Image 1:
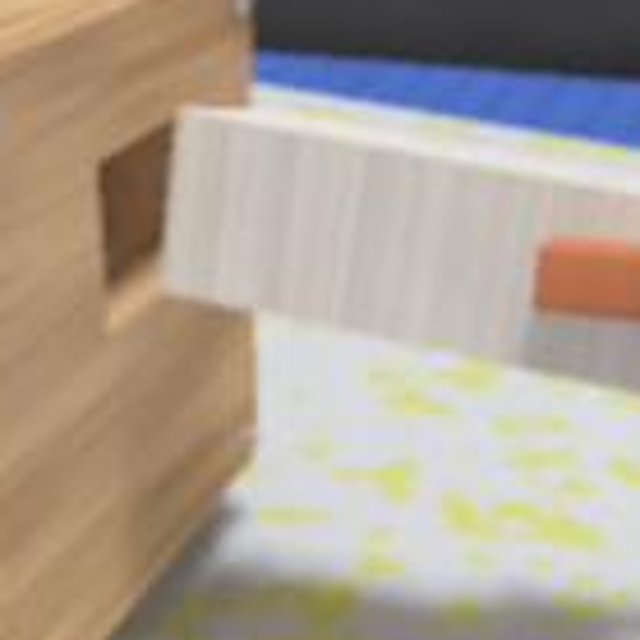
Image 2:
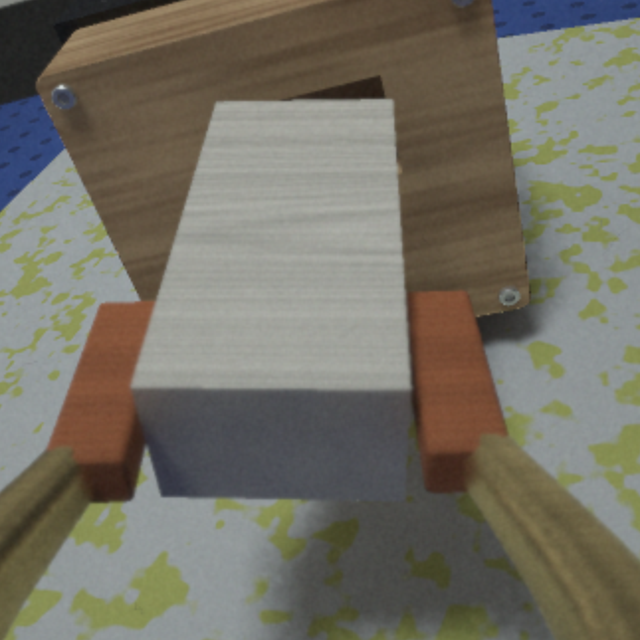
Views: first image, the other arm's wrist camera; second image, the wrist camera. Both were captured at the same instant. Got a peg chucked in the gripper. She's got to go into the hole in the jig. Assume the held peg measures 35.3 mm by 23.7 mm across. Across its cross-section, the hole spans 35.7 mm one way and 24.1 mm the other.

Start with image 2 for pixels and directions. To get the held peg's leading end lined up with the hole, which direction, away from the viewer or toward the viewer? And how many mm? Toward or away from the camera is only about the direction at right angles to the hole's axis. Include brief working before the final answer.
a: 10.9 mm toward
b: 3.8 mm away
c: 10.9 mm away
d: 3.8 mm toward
Image 2: tip at (306, 152), hole at (313, 144)
Image 1: tip at (221, 196), hole at (153, 215)
Let g be the gap along the axis, d the offset away from image 2's camera, and s the offset to the right in image 2
s ≈ -1.4 mm
In image 2 it looks 1.5 mm out along the axis: 0.44 g + 0.9 d + 0.01 s = 1.5
In image 1 it looks 9.6 mm out along the axis: 0.92 g + 0.02 d + 0.4 s = 9.6
Solving: g = 11.1 mm, d = -3.8 mm
Answer: b
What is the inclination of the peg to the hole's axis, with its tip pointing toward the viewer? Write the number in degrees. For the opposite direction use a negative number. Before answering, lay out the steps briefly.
If it were straight, the peg would be seen about 27° from end-on
It's seen about 31° from end-on
Its back end leans 31 - 27 = 4° away from the viewer, so its tip points toward the viewer
Answer: 4
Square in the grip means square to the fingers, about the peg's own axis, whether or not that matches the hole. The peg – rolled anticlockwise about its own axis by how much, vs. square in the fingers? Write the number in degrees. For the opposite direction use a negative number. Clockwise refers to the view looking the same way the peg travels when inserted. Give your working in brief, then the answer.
Across its tip, its midline runs from (222, 152) to (391, 151)
Square in the fingers, that would run from (222, 152) to (391, 151)
So it's rolled about 0°
Answer: 0
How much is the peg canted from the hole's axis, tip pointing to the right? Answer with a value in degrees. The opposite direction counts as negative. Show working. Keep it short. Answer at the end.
Tip at (306, 152)
50 mm back along its center line: (289, 314)
If it were straight, that would be at (302, 295)
The difference has a component of 12.7 px to the left
At about 6.3 px/mm, that's 12.7 / 6.3 = 2.0 mm
Its back end leans asin(2.0 / 50) = 2° that way, so its tip points to the right
Answer: 2
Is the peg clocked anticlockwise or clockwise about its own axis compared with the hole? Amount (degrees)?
clockwise, 13°
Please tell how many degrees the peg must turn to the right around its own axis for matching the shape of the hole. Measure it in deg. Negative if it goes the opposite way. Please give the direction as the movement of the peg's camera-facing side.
-13
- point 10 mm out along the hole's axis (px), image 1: (216, 222)
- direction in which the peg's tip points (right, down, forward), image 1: [-0.93, -0.26, 0.25]
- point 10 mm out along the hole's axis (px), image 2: (313, 165)
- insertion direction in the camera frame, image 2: [0.01, -0.58, 0.81]
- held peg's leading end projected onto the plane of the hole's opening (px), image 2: (307, 129)
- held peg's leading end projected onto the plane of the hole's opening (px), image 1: (150, 188)
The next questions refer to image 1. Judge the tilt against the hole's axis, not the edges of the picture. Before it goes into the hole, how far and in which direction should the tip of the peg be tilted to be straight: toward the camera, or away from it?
2° toward the camera
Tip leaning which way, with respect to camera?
Away from the camera.
